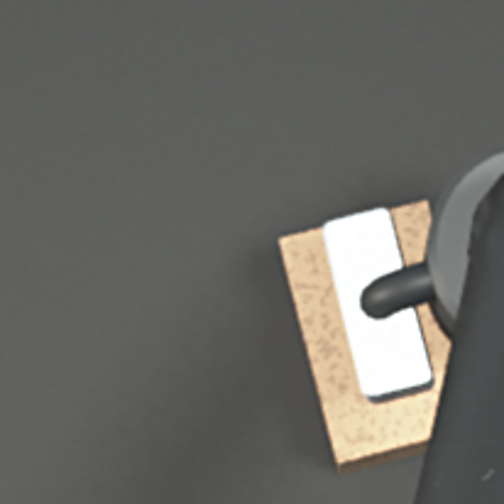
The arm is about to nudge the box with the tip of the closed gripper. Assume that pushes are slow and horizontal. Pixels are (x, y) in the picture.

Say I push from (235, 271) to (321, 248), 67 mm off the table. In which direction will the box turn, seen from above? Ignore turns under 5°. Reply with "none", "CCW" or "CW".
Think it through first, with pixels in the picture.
In the picture, it goes mostly right.
The center of mass is at (381, 344). Projected to the push's height, it's at (382, 334).
The push's line passes above the center of mass.
Pushing right, above the center of mass, turns it clockwise.
Answer: CW
